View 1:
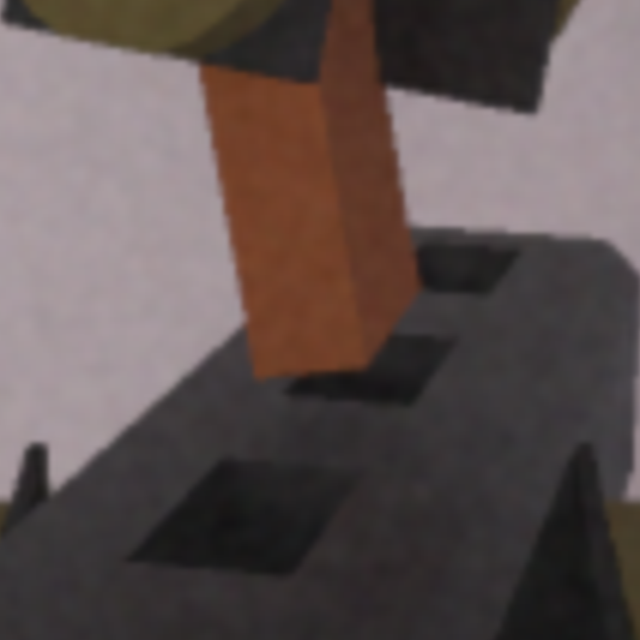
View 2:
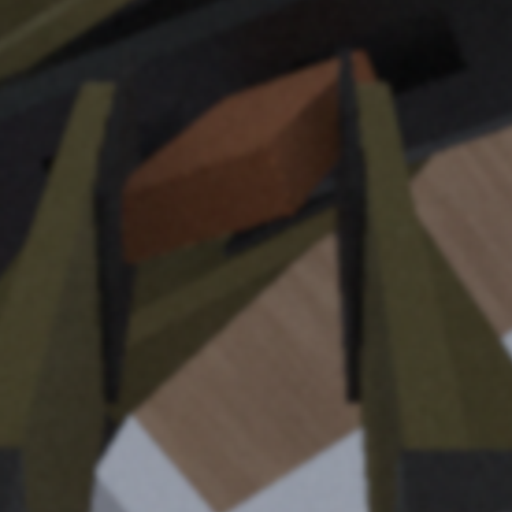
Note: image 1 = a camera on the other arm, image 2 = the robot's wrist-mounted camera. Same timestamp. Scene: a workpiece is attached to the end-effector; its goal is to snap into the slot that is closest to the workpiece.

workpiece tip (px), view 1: (341, 333)
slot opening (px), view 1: (374, 365)
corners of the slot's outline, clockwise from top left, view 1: (340, 329), (460, 338), (412, 406), (279, 395)
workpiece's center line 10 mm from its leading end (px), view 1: (308, 141)
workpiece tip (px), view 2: (303, 101)
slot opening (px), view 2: (377, 66)
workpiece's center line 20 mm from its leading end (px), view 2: (238, 164)
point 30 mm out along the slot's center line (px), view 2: (338, 218)
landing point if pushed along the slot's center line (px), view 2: (308, 87)
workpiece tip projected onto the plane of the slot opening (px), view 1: (339, 395)

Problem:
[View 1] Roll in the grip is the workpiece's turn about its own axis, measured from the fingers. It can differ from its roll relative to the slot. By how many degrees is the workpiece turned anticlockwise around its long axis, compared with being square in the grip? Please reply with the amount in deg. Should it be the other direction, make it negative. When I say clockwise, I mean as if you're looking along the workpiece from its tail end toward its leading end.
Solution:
23

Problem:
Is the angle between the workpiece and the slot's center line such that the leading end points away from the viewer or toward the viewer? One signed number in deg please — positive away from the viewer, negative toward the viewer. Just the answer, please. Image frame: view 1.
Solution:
1

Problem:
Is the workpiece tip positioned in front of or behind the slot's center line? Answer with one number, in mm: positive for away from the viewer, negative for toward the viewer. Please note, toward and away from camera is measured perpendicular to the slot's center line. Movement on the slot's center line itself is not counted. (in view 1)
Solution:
-6.8

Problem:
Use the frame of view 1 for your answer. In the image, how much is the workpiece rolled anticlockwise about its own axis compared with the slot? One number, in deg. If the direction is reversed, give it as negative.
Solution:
-1

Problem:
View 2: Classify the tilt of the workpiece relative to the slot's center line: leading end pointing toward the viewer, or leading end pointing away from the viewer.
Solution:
away

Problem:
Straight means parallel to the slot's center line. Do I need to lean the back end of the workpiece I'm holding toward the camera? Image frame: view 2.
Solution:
No.
